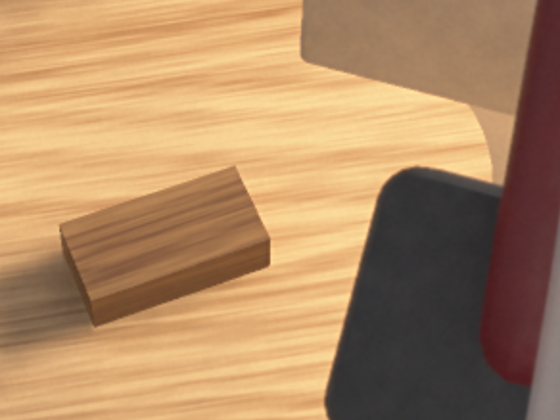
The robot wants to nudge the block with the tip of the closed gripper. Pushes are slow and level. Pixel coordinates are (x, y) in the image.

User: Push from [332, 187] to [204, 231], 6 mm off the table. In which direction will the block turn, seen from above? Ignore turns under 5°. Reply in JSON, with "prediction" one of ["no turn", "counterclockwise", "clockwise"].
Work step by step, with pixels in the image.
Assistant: In the image, it goes mostly left.
The center of mass is at [165, 245].
The push's line passes through the center of mass.
Pushing left, through the center of mass, slides it with almost no turn.
Answer: {"prediction": "no turn"}
